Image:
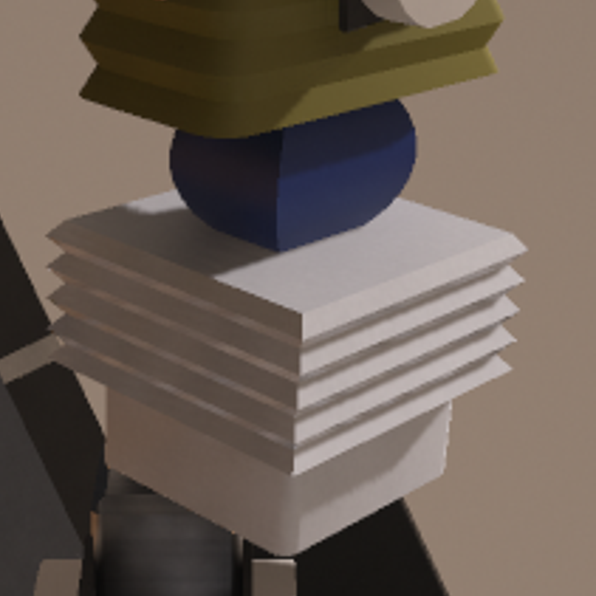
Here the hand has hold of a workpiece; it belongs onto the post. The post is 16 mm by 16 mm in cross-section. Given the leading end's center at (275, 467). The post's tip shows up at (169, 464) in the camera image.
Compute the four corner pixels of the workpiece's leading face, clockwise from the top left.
(97, 462), (266, 390), (450, 472), (285, 562)

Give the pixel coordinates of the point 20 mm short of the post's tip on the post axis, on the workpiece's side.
(165, 295)

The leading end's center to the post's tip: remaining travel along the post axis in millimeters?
0.9 mm

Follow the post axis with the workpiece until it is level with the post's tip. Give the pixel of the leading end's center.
(274, 475)

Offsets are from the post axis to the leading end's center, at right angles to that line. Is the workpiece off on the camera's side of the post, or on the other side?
the camera's side

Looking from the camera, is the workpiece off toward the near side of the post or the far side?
Near side

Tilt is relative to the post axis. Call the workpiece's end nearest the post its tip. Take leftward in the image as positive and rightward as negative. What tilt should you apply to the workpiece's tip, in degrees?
-3°

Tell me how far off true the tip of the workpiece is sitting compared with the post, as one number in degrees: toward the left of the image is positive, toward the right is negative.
3°
